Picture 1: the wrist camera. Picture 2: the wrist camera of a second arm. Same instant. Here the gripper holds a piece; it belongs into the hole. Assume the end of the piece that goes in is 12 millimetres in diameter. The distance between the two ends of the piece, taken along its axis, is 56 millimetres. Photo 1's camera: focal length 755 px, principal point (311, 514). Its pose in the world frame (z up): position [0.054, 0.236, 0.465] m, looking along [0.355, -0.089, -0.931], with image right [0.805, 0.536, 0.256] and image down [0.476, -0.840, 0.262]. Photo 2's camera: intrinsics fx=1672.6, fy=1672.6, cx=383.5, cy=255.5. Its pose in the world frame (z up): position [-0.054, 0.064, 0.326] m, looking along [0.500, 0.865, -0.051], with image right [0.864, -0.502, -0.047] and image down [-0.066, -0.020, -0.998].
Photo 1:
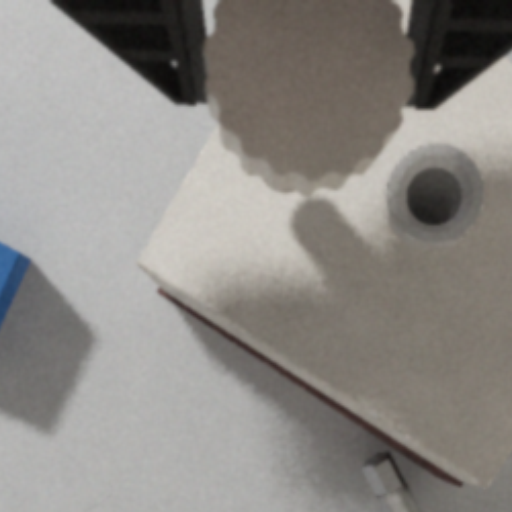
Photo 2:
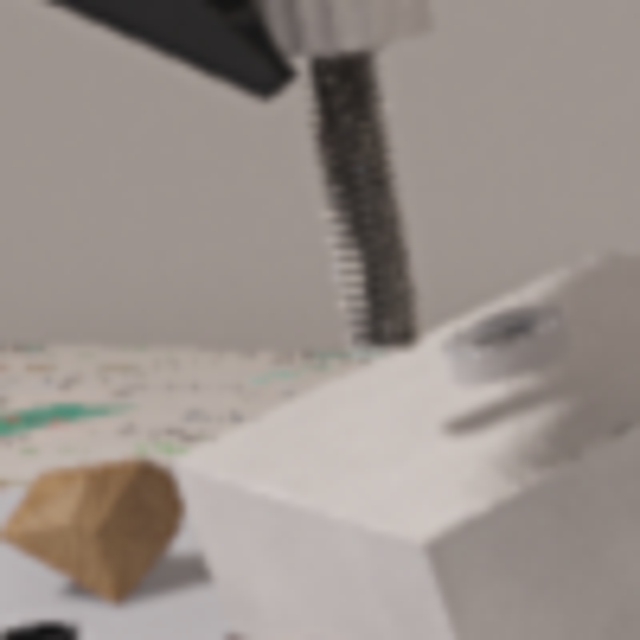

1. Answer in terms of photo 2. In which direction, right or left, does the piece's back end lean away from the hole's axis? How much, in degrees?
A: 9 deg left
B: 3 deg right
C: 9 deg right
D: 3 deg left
C

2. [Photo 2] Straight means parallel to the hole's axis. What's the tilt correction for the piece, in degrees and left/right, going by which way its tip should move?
9° right

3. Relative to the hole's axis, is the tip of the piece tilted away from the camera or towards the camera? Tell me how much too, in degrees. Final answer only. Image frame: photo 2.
Towards, 2 deg

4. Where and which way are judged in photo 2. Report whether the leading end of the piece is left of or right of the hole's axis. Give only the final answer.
Left

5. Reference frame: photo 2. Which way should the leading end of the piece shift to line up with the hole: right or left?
Right

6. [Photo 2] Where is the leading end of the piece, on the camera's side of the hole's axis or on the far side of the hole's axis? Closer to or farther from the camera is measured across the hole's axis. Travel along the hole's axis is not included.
Camera's side
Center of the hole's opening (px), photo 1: (435, 193)
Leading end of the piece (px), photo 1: (284, 163)
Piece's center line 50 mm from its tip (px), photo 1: (306, 82)
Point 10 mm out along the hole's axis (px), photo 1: (443, 178)
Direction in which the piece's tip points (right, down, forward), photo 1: [-0.10, -0.22, 0.97]
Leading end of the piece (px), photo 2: (386, 346)
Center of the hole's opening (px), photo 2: (502, 327)
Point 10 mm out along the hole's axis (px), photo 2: (484, 271)
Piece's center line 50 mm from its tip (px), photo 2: (330, 13)
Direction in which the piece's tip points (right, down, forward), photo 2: [0.16, 0.97, 0.17]
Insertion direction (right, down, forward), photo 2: [0.31, 0.93, 0.20]
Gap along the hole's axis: 10.1 mm
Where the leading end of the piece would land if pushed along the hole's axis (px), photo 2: (407, 408)
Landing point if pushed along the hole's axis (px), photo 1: (286, 179)

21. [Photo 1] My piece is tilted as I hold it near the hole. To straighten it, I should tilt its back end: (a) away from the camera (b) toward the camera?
a

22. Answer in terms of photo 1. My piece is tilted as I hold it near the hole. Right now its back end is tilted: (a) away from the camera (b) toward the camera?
b
